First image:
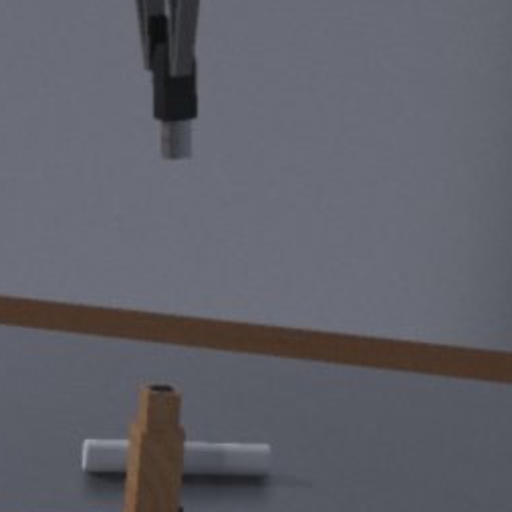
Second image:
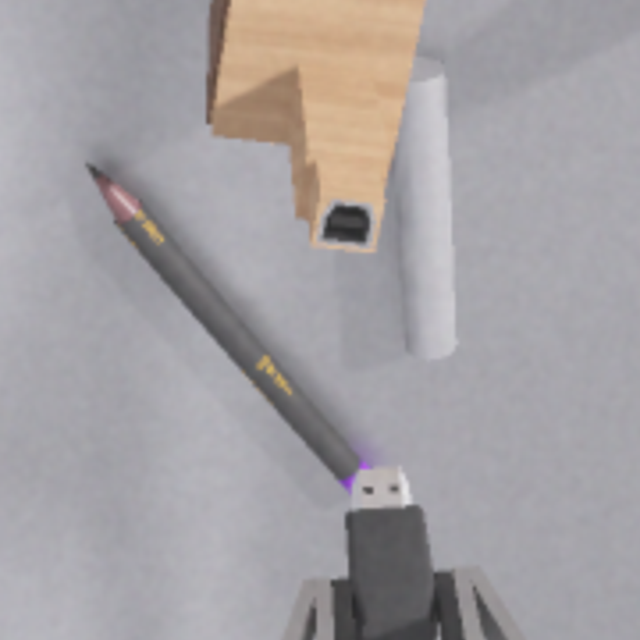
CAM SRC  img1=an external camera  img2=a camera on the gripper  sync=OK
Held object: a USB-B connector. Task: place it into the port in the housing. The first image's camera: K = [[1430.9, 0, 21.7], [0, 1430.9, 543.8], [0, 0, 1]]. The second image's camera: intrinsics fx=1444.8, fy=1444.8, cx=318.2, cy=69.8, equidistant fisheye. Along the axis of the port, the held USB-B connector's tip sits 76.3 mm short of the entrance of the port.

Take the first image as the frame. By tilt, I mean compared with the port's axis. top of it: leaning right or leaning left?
left

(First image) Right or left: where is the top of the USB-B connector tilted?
left

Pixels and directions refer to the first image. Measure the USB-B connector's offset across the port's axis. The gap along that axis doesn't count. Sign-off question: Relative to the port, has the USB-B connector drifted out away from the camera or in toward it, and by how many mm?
In toward the camera, 2 mm

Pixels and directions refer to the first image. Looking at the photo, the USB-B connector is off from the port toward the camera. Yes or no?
Yes

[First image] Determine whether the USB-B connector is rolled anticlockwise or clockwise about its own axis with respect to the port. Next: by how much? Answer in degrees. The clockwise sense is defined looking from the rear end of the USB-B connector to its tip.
13 deg anticlockwise

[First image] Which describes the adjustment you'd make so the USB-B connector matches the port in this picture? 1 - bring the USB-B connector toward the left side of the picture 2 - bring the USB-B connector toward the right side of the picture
2

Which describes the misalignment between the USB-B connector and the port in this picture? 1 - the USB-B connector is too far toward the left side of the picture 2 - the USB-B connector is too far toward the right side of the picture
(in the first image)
1

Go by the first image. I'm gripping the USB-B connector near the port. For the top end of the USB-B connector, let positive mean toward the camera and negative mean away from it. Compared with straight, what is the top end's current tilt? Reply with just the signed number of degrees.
5
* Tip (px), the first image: (176, 157)
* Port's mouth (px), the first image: (161, 388)
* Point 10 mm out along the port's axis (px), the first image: (163, 359)
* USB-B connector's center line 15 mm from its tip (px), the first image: (175, 108)
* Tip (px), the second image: (379, 488)
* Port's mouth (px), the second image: (347, 223)
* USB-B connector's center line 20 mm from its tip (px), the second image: (389, 574)
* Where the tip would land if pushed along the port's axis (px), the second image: (340, 213)
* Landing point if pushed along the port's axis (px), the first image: (156, 390)

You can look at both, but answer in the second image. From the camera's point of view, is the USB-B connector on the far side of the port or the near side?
The near side

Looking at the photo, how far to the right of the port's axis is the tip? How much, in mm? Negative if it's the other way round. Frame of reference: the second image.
-1

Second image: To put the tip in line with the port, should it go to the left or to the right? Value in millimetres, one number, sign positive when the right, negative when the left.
1
